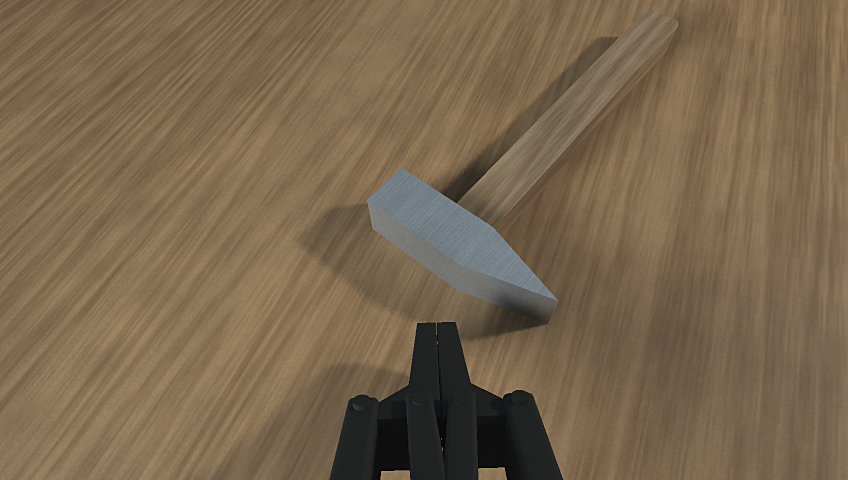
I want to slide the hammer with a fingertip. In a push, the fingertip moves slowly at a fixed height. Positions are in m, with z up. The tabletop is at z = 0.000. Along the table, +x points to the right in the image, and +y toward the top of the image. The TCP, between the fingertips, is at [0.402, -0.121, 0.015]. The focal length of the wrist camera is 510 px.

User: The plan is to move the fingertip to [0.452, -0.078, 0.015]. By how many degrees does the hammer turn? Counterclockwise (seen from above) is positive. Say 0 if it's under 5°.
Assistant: 38

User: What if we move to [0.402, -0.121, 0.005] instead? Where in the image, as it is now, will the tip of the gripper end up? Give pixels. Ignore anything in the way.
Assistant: [437, 352]

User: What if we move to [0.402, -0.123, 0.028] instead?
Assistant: [437, 334]

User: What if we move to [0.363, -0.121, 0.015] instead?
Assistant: [325, 344]

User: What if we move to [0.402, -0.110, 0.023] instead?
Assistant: [436, 303]
